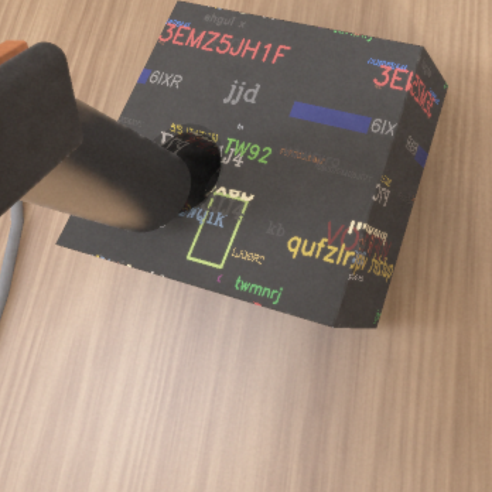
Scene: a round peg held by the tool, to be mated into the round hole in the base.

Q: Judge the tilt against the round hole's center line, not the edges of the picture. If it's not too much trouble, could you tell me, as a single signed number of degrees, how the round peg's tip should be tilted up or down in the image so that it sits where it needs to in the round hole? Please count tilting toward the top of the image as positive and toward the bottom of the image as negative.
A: +2.6°

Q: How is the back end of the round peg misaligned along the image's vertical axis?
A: Tilted up

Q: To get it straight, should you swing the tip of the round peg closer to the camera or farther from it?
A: closer

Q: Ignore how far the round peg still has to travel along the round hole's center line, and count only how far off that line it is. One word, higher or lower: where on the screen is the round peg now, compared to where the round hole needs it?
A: lower
